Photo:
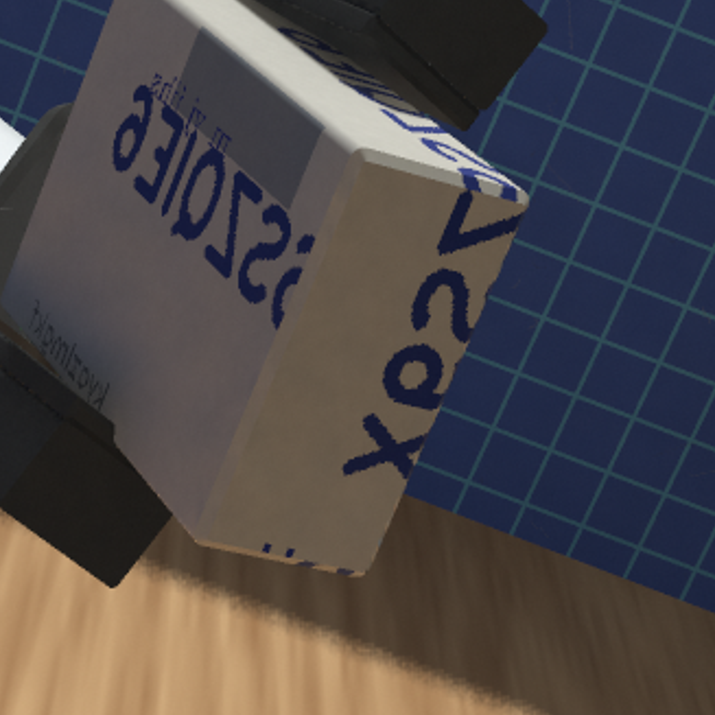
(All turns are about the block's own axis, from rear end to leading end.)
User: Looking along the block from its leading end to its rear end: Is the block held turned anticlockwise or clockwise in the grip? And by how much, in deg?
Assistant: 22 degrees anticlockwise
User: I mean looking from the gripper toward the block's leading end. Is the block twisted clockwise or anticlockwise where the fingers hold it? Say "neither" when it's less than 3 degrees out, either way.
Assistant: Clockwise
